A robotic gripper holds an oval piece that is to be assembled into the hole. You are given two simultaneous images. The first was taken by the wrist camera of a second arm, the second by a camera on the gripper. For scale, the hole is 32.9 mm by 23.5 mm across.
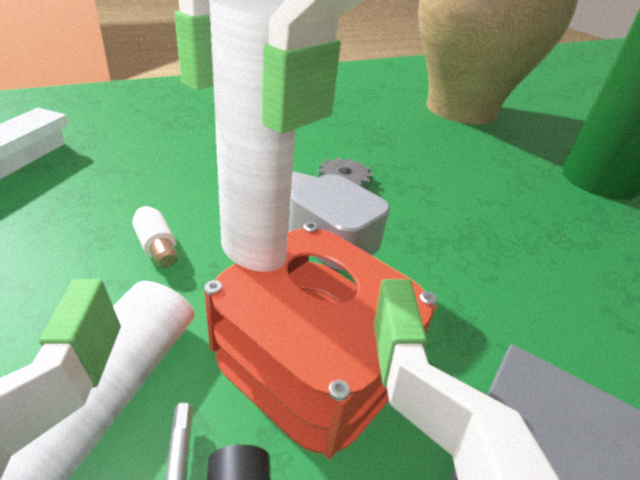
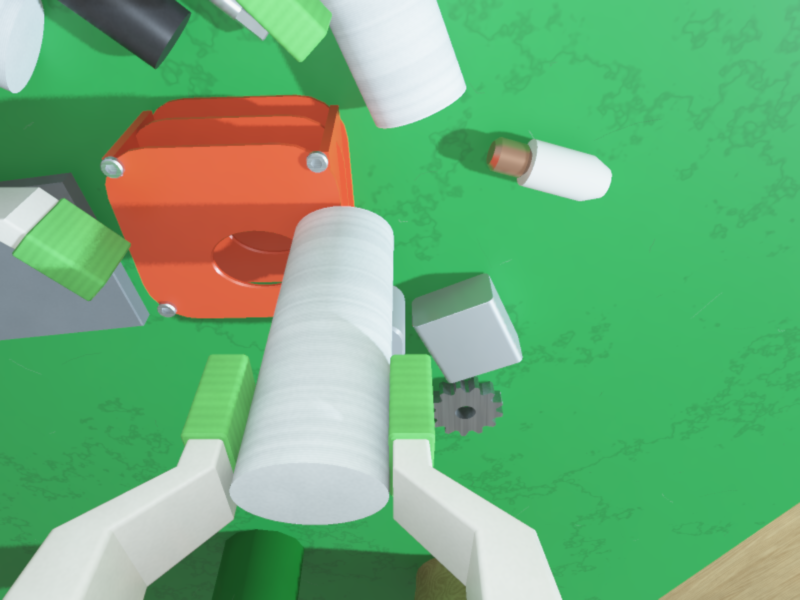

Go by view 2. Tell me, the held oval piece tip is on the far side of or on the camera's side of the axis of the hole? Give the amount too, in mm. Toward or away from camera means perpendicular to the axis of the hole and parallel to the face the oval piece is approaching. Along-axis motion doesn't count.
camera's side, 19.4 mm

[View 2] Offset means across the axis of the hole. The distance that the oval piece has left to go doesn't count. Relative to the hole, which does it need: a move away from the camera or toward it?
away
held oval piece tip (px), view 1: [253, 248]
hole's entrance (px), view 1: [322, 275]
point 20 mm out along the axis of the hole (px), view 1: [327, 238]
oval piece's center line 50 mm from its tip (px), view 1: [254, 141]
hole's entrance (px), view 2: [260, 260]
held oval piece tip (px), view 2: [344, 236]
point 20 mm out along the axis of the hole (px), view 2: [248, 298]
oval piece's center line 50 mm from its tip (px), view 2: [329, 343]
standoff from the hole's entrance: 2.1 mm
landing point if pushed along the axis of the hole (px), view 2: [344, 233]
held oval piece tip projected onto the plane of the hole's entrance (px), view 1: [253, 252]
